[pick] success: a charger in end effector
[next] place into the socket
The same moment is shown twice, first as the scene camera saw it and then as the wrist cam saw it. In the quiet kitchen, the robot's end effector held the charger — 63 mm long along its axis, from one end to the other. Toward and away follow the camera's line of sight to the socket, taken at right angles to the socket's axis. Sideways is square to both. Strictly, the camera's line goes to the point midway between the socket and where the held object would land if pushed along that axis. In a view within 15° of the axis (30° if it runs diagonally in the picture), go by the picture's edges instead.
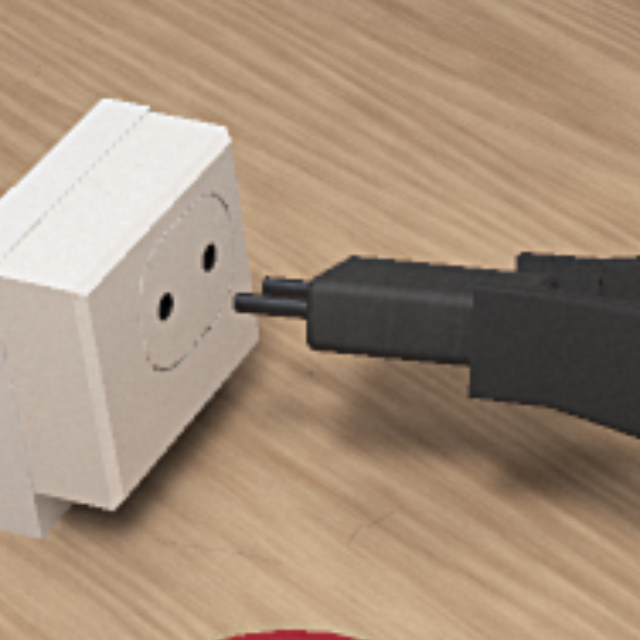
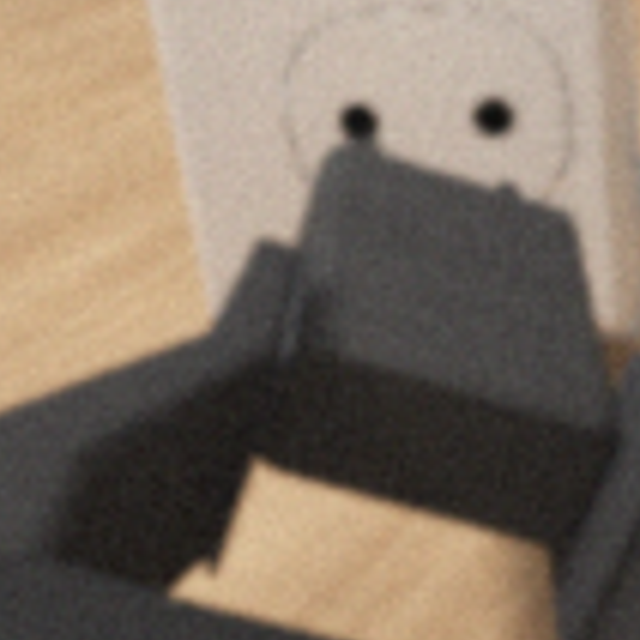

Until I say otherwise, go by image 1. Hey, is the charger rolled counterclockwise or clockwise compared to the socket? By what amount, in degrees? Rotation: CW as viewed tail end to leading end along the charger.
Clockwise, 25 degrees
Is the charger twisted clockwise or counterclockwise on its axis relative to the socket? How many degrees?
Clockwise, 25 degrees
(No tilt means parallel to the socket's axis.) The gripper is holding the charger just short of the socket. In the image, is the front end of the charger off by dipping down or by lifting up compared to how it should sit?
down
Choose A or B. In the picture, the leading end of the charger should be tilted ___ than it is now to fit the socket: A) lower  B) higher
B
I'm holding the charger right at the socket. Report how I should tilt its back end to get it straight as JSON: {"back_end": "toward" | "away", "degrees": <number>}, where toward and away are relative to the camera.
{"back_end": "toward", "degrees": 9}
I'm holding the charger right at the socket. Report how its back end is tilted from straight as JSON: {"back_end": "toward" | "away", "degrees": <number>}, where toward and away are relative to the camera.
{"back_end": "away", "degrees": 9}
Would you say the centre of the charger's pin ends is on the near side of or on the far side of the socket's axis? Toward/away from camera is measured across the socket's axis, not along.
Far side
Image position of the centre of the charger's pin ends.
[249, 294]
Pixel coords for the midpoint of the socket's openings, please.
[187, 282]
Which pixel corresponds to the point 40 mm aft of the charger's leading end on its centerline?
[432, 312]
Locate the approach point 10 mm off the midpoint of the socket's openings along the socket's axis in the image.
[229, 291]
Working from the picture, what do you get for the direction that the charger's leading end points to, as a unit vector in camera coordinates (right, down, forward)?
[-0.99, -0.10, 0.13]
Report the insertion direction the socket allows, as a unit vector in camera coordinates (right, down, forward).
[-0.94, -0.20, 0.28]
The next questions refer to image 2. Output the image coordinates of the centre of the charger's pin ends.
[436, 173]
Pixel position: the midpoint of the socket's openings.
[425, 120]
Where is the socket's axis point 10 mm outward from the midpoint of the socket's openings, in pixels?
[411, 148]
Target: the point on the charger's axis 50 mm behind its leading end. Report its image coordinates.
[437, 373]
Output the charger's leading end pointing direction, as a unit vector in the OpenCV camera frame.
[0.00, -0.43, 0.90]
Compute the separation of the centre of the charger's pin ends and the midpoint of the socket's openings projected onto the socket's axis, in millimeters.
12 mm
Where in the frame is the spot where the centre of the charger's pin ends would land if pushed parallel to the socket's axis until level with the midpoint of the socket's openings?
[453, 137]
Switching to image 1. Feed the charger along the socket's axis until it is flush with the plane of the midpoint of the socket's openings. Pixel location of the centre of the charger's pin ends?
[197, 282]
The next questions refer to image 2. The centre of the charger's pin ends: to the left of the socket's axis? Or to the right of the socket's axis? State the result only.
Right
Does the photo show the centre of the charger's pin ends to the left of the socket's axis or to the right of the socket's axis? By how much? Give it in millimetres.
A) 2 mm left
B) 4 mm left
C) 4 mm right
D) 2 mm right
C
